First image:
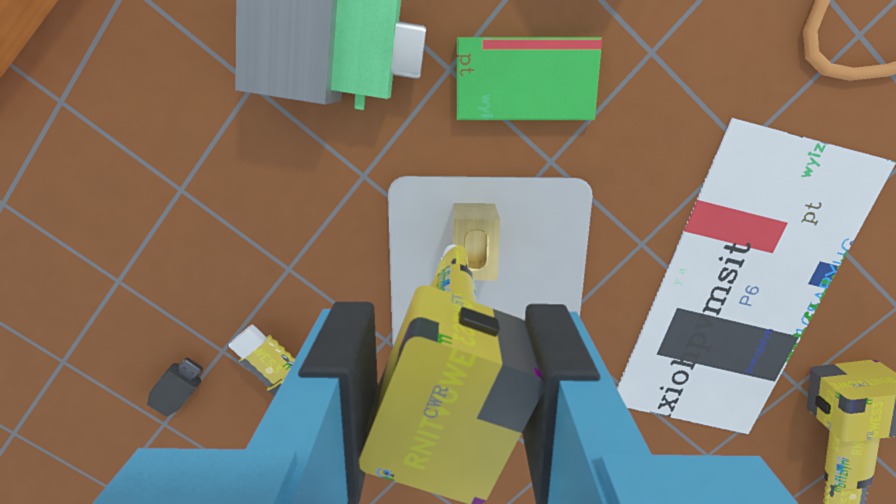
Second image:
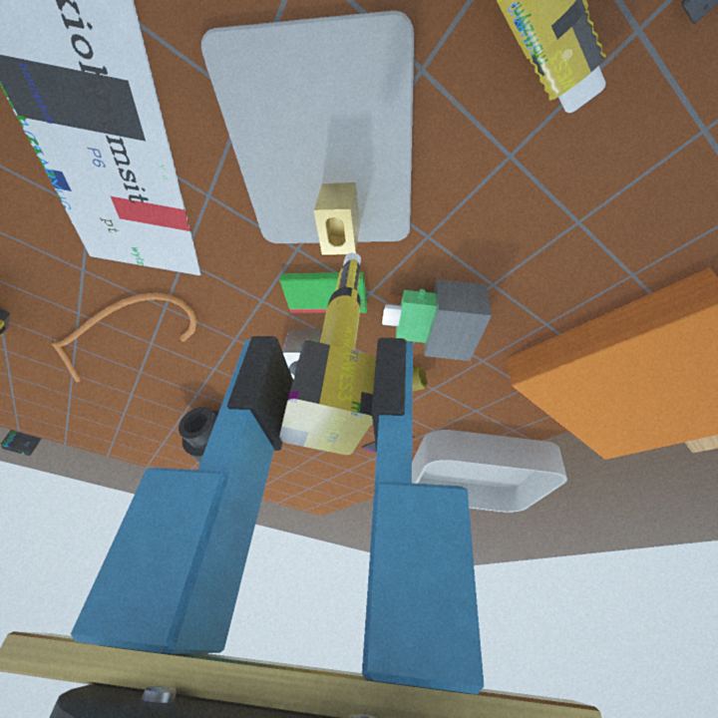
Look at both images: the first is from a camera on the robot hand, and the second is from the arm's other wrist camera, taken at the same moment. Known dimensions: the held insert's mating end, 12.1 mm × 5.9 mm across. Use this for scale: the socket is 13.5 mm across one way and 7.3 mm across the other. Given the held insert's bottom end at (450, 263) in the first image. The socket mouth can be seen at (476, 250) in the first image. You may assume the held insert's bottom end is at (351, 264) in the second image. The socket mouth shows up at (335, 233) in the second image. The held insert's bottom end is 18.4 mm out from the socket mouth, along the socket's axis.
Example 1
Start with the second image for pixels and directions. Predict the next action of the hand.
Roll the held insert 20 deg anticlockwise, as seen from its back end. Shift the held insert 8.7 mm to the left. Then guide it straight in.

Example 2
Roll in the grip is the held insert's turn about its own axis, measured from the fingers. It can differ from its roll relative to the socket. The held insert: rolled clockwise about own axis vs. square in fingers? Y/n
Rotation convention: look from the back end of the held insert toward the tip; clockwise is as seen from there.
Yes

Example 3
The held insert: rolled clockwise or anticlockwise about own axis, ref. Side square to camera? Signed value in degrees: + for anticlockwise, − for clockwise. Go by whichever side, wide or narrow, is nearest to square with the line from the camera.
-7

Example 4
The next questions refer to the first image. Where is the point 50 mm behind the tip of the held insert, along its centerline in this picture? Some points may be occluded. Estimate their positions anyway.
(449, 352)

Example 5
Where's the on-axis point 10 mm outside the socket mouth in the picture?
(477, 261)

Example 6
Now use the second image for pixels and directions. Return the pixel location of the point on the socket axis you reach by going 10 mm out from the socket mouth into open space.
(332, 247)

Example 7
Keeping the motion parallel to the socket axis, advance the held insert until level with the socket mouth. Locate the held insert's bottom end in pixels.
(355, 237)

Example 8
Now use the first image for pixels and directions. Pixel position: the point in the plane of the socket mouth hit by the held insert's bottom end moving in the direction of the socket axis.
(450, 243)
